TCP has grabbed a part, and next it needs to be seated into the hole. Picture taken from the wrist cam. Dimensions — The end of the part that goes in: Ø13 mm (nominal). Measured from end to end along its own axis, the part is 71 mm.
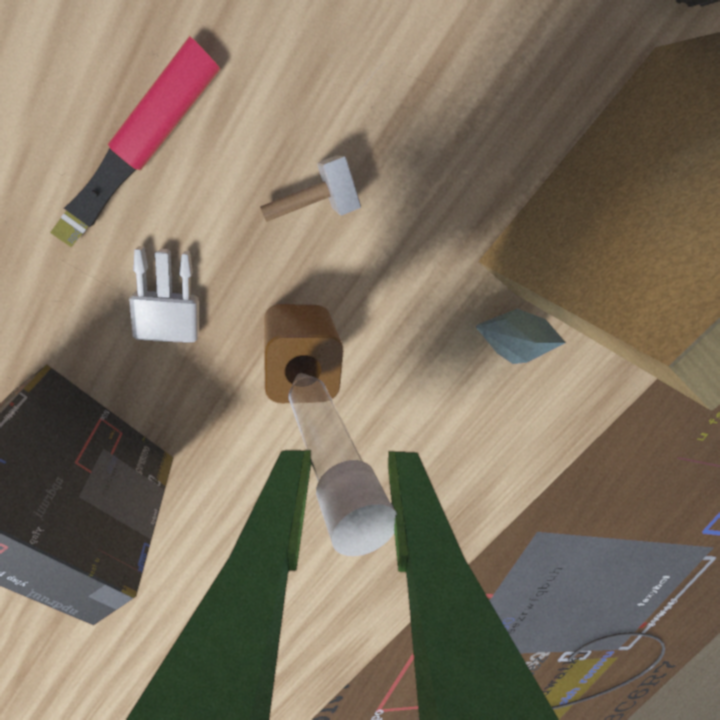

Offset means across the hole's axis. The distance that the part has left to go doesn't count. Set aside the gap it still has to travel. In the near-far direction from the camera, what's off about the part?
It's too far from the camera.
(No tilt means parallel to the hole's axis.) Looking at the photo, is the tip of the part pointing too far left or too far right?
It's pointing too far left.
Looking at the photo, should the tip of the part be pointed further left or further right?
It should be pointed further right.
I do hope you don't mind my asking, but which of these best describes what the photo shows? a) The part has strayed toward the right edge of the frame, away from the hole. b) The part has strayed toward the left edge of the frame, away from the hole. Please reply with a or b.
b
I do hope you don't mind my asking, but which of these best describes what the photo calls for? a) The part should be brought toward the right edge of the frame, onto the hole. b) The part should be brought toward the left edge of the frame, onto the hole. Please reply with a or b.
a
